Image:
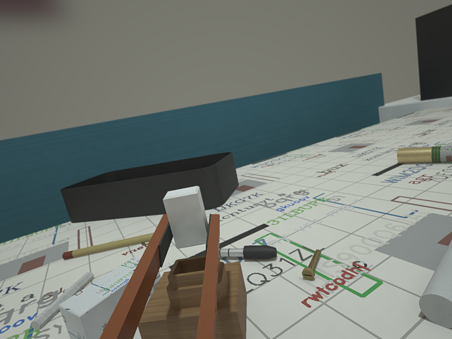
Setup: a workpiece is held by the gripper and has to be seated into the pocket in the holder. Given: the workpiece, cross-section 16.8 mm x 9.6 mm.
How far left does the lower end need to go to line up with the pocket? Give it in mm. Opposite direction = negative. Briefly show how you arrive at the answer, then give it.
Lower end at (194, 242), pocket at (193, 265)
Gap along the axis ≈ 10.7 mm
Pushed straight in, it lands at (198, 260)
Its miss has a component of 5.9 px right
Scale that way ≈ 1.96 px/mm
Offset = 5.9 / 1.96 = 3.0 mm
=> 3.0
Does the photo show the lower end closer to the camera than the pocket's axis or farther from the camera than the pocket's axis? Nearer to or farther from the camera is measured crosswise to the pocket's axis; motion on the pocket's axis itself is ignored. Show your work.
Lower end at (194, 242), pocket at (193, 265)
Gap along the axis ≈ 10.7 mm
Pushed straight in, it lands at (198, 260)
Its miss has a component of 2.9 px farther from the camera
Scale that way ≈ 0.94 px/mm
Offset = 2.9 / 0.94 = 3.1 mm
=> farther
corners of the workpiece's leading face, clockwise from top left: (181, 240), (209, 235), (208, 243), (178, 248)
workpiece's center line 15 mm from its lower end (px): (187, 215)
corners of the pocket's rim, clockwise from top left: (178, 261), (214, 256), (210, 269), (172, 274)
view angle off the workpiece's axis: 62 degrees
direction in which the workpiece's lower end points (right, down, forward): [0.20, 0.95, 0.26]
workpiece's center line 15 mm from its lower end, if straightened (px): (187, 215)
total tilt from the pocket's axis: 4 degrees
